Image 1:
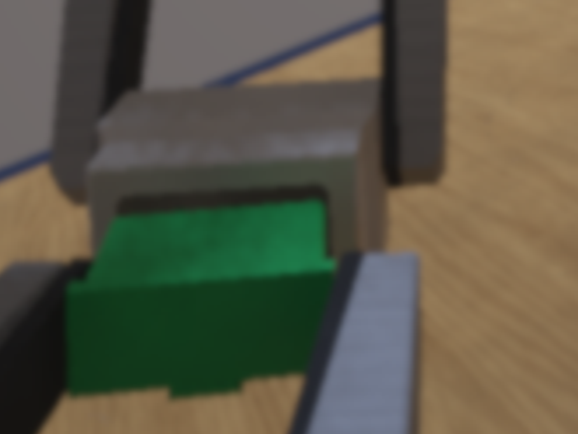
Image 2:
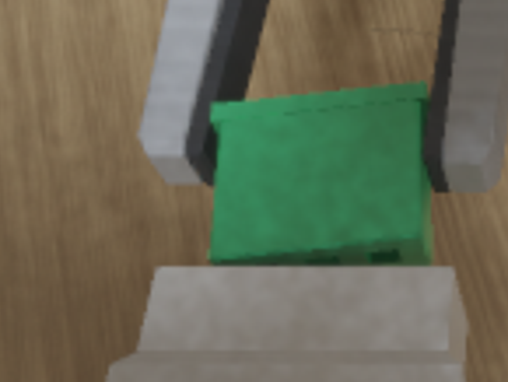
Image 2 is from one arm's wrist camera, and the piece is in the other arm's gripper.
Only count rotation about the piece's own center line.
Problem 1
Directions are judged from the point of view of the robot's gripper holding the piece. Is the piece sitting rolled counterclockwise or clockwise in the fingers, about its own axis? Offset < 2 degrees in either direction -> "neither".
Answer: neither
